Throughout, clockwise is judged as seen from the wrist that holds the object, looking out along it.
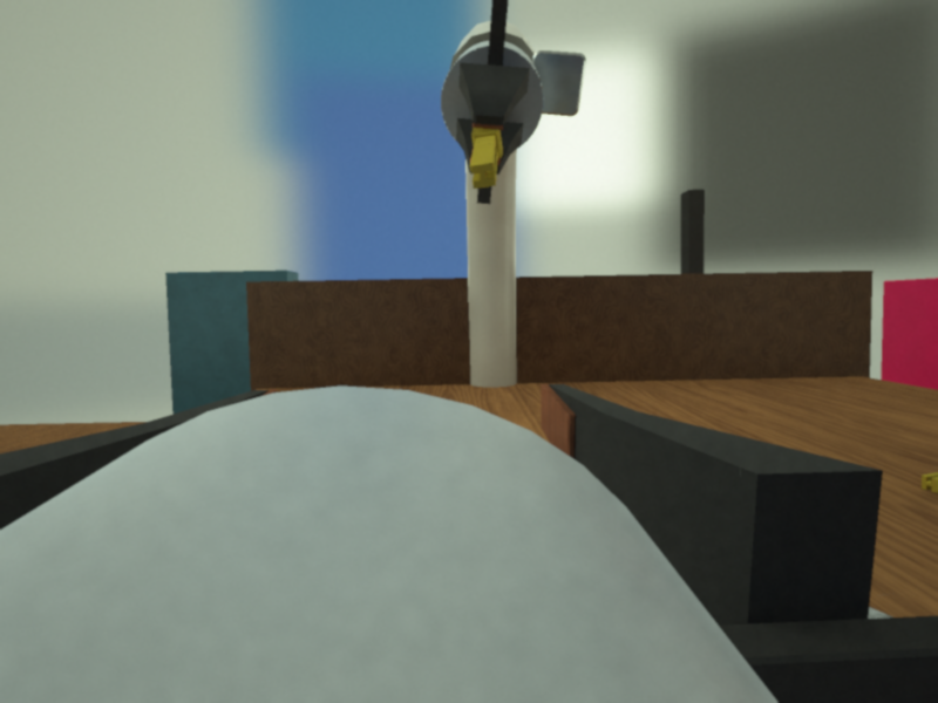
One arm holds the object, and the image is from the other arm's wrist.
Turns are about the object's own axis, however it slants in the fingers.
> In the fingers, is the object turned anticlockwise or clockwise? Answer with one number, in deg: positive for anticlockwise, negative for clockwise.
-13.5
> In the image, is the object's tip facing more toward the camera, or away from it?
toward
